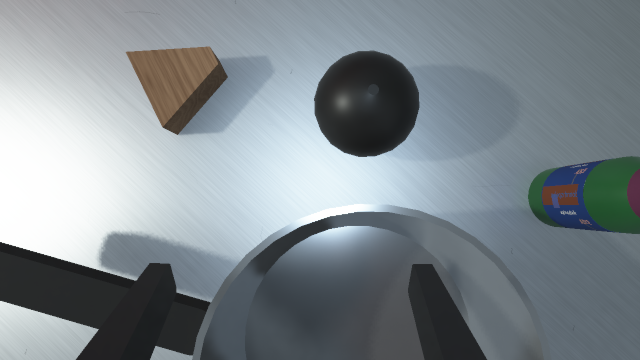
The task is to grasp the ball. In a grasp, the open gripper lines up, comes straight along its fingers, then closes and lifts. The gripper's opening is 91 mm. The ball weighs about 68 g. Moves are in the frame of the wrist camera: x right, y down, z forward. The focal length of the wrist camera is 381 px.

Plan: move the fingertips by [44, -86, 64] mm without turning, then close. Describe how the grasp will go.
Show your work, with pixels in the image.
Open fingertips: [298, 91] and [463, 92]
Their height above the table: 41 mm
Way in: clear.
The fingers overlap it by 23 mm from their tips.
Width at the pads: 57 mm
Once gripped, the pads press on it about 10° from head-on.
Weight: about 68 g
Center of mass: [365, 105]
The pads can hold that.
Answer: It's held firmly, and lifts cleanly.

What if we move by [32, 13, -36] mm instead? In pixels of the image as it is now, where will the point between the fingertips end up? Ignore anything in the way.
[394, 351]

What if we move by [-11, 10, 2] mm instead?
[264, 301]

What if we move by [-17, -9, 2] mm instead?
[248, 252]
